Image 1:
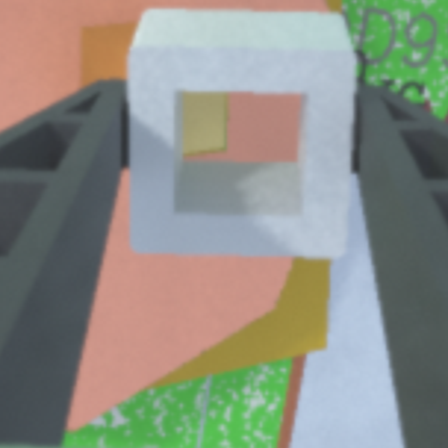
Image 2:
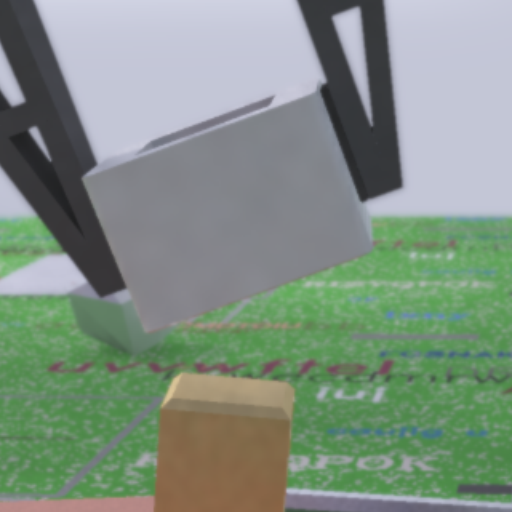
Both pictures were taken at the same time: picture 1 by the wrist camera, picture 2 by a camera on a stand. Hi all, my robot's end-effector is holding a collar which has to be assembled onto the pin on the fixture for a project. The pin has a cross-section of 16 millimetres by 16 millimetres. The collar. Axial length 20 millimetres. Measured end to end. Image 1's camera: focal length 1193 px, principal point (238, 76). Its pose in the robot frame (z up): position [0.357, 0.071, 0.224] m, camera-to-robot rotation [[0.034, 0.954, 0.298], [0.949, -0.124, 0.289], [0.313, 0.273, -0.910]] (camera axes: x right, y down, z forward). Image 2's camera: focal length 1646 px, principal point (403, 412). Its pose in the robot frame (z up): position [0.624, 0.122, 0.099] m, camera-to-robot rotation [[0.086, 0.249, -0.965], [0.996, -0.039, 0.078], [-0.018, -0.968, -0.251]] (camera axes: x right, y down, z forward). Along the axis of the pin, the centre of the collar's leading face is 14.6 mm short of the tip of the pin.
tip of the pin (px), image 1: (185, 112)
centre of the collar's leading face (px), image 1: (241, 106)
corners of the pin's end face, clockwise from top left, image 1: (144, 75), (224, 67), (223, 147), (145, 158)
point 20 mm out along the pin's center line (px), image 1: (238, 152)
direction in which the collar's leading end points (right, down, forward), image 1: [0.01, -0.29, 0.96]
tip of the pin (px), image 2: (230, 389)
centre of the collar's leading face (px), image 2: (265, 272)
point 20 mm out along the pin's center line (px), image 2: (242, 234)
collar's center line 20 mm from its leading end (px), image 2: (207, 124)
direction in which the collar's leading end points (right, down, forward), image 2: [0.34, 0.91, 0.26]
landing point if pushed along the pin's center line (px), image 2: (256, 382)
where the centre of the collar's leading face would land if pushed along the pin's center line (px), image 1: (202, 80)

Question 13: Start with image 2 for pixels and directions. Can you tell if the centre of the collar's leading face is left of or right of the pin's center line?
right

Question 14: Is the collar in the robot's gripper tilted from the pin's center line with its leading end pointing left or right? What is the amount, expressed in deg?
right, 25°

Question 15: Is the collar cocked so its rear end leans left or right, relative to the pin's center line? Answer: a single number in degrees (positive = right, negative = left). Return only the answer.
-25

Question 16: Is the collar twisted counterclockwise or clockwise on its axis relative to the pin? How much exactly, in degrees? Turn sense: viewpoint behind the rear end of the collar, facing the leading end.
0°

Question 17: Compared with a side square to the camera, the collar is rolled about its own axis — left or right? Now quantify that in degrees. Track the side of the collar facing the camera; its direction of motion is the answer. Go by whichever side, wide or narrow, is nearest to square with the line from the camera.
left, 6°

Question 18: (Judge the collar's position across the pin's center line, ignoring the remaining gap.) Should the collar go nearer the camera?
Yes

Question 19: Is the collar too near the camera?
No

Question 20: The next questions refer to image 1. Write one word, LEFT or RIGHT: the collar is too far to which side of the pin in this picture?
RIGHT

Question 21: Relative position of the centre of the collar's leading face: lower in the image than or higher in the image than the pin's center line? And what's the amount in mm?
higher, 5.0 mm

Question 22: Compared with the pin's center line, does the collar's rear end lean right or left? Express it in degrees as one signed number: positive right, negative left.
-25
